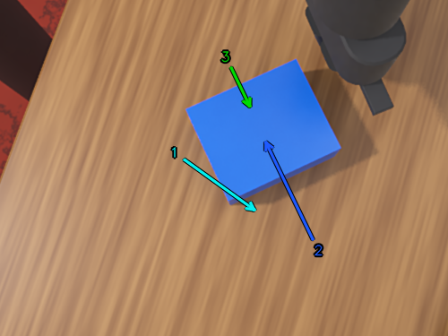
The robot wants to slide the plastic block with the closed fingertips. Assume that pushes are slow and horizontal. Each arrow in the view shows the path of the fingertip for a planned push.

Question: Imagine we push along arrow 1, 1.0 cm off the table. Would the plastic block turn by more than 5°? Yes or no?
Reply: Yes
